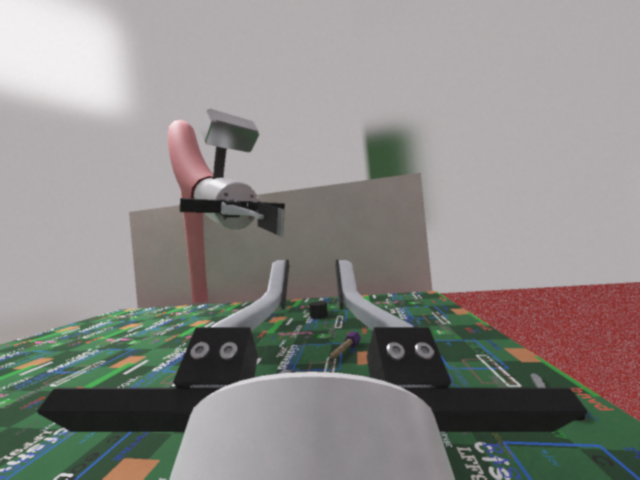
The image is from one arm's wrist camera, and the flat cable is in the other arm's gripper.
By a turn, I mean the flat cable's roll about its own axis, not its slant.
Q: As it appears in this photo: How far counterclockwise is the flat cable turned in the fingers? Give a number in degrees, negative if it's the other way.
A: +5
